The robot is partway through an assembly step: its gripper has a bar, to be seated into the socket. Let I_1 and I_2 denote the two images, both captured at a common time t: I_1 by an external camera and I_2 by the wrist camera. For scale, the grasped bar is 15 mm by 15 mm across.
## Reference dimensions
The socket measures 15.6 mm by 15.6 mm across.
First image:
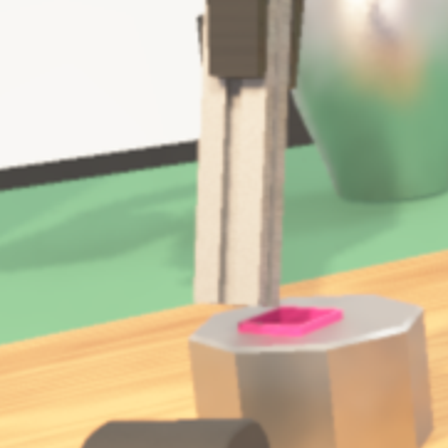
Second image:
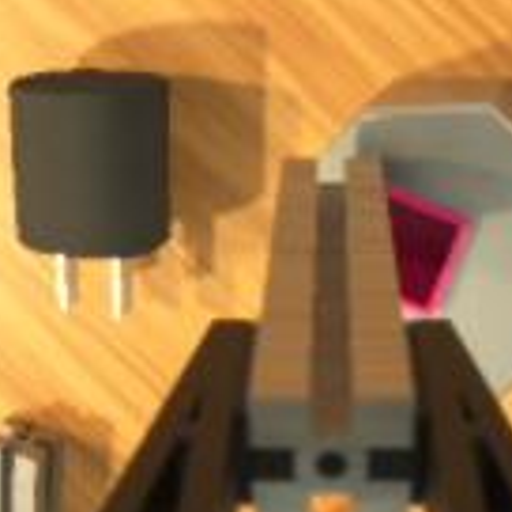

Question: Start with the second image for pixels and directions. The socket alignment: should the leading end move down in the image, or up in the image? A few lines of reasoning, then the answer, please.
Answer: Leading end at [331, 202], socket at [399, 250]
Gap along the axis ≈ 5.2 mm
Pushed straight in, it lands at [339, 193]
Its miss has a component of 52.1 px up in the image
Scale that way ≈ 5.92 px/mm
Offset = 52.1 / 5.92 = 8.8 mm
Final answer: Down
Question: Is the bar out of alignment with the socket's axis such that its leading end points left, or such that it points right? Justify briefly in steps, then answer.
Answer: Leading end at [331, 202]
50 mm back along its center line: [331, 352]
If it were straight, that would be at [220, 321]
The difference has a component of 106.5 px right
At about 8.45 px/mm, that's 106.5 / 8.45 = 12.6 mm
Its tail end leans asin(12.6 / 50) = 15° that way, so its leading end points left
Final answer: Left
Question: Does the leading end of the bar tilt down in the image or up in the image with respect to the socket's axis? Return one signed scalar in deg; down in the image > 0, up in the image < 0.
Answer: -4
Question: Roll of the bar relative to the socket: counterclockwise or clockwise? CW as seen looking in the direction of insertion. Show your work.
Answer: Across its leading end, its midline runs from [283, 202] to [378, 202]
Matched to the socket, that would run from [285, 188] to [376, 216]
So it's rolled about 18° counterclockwise
Final answer: Counterclockwise
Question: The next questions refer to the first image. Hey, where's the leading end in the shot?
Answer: [237, 304]
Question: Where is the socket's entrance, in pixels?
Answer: [290, 316]
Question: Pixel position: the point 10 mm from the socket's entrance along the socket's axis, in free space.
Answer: [285, 273]
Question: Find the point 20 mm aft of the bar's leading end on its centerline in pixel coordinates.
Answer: [240, 215]
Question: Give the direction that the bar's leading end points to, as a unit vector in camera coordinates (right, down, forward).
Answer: [-0.05, 0.99, 0.11]
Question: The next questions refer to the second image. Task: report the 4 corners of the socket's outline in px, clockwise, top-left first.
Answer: [370, 189], [460, 226], [427, 309], [340, 273]
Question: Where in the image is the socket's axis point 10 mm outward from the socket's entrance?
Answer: [387, 270]
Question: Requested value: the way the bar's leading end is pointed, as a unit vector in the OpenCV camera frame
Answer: [0.00, -0.41, 0.91]
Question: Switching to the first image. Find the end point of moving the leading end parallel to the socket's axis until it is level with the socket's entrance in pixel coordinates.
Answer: [239, 327]
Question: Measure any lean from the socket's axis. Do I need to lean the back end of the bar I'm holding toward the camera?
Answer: Yes.
